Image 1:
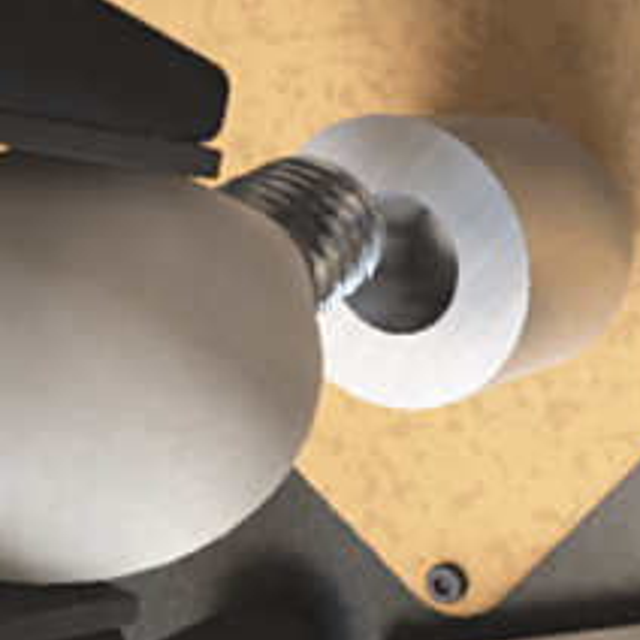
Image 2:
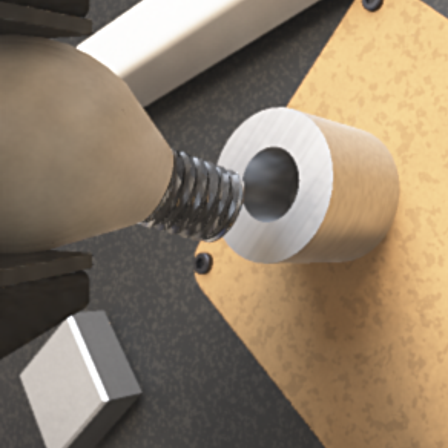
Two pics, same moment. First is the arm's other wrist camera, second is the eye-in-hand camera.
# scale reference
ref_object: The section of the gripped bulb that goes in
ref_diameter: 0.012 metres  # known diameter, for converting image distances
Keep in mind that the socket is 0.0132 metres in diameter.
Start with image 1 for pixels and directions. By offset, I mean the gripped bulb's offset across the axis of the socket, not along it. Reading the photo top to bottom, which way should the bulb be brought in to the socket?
Toward the bottom
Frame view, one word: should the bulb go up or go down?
down
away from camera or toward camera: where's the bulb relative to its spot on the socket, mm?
toward camera, 1 mm
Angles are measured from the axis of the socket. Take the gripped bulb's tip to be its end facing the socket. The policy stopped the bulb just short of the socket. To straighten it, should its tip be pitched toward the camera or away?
Its tip should be pitched toward the camera.
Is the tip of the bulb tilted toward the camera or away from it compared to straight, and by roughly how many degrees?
Away from the camera, 6°
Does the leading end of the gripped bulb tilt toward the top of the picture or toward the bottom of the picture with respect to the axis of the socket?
up
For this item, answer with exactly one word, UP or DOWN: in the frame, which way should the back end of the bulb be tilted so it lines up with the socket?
UP
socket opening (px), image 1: (393, 264)
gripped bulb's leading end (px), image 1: (317, 222)
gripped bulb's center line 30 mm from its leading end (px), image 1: (49, 382)
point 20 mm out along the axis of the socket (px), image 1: (220, 293)
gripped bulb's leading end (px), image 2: (221, 207)
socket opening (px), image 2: (269, 184)
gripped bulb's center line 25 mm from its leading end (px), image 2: (46, 151)
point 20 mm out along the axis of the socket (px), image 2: (166, 170)
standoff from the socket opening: 10 mm
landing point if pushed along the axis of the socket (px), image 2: (268, 210)
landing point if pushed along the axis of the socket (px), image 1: (394, 214)
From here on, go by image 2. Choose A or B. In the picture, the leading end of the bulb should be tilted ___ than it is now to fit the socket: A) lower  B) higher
B
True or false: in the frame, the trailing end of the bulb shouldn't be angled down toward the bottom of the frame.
False
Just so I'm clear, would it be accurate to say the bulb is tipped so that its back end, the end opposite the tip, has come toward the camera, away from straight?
No
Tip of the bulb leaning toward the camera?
Yes
